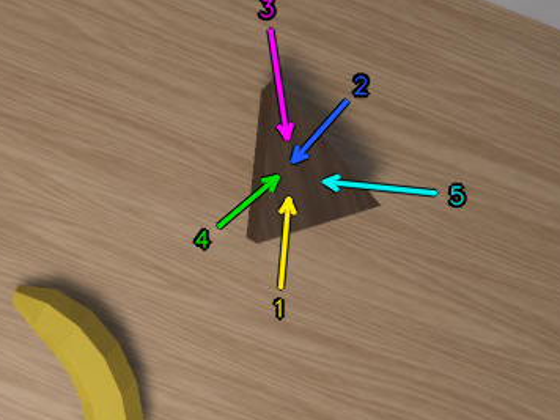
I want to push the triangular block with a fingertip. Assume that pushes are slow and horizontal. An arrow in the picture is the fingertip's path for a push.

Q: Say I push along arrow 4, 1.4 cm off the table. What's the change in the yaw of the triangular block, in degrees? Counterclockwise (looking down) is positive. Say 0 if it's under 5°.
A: 0
